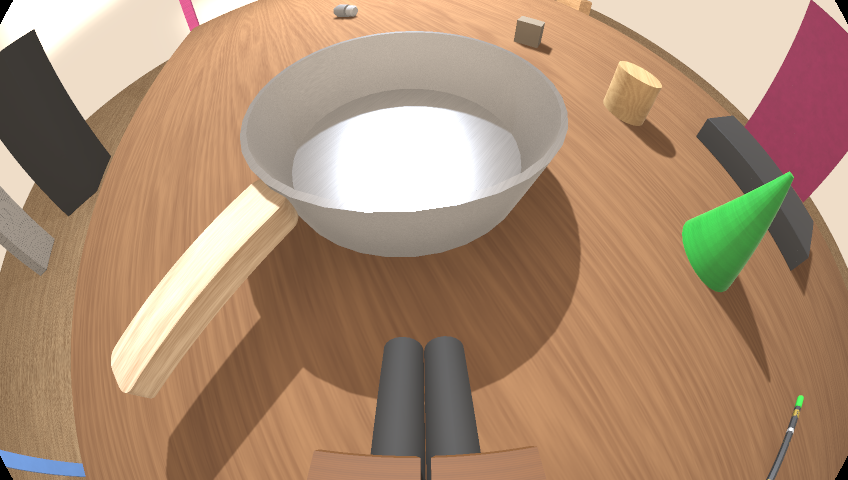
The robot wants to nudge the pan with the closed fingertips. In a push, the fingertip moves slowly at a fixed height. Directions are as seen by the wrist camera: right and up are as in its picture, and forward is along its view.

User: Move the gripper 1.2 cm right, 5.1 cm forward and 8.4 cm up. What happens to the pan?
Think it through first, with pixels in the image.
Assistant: The push goes from (423, 355) to (446, 155).
In the image, it goes mostly up.
The center of mass is at (397, 135).
The push's line passes right of the center of mass.
Pushing up, right of the center of mass, turns it counterclockwise.
Answer: It slides, and turns counterclockwise by about 15° (seen from above).

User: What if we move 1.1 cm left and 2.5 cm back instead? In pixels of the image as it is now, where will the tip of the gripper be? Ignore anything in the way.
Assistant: (384, 388)

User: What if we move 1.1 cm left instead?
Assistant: (393, 354)
